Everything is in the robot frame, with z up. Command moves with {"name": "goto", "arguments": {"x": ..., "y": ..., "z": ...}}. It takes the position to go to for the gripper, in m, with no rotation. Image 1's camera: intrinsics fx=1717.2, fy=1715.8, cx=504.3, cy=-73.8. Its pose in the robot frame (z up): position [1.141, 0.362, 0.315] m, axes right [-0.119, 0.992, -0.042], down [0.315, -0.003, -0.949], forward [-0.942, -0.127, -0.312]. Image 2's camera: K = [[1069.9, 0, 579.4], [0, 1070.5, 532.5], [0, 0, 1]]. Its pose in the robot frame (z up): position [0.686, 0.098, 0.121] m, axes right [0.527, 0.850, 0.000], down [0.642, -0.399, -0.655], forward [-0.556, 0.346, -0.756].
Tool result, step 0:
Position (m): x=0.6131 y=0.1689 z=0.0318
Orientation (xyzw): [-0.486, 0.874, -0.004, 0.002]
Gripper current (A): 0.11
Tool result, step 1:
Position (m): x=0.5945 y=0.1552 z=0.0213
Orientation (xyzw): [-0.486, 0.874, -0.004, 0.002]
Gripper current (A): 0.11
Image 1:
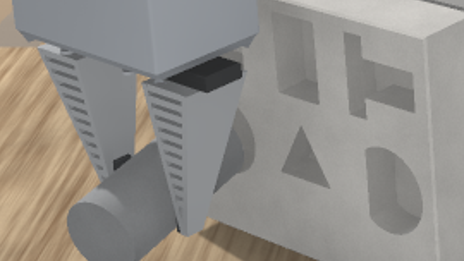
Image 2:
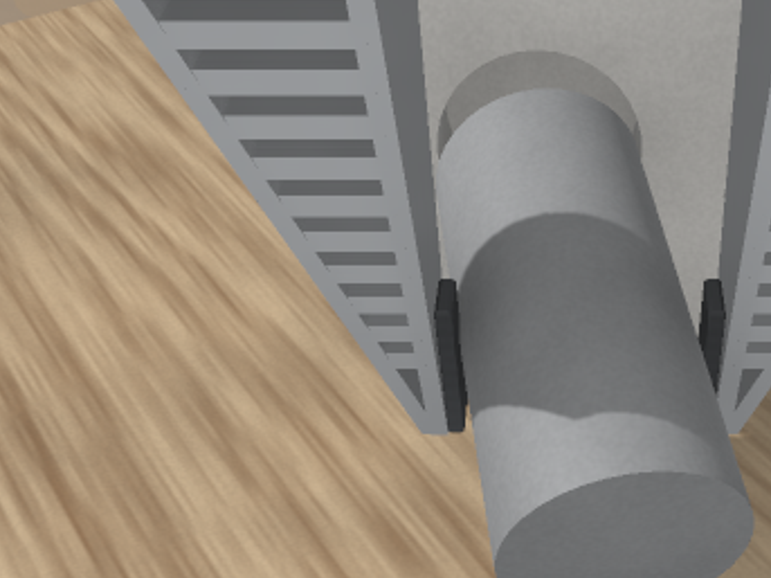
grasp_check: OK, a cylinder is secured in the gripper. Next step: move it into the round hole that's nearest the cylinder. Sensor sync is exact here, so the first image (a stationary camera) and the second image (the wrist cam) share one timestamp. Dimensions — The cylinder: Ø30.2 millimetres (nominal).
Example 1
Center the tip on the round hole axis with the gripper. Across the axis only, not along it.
{"name": "goto", "arguments": {"x": 0.5945, "y": 0.1552, "z": 0.0212}}
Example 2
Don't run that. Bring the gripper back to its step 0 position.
{"name": "goto", "arguments": {"x": 0.6131, "y": 0.1689, "z": 0.0318}}
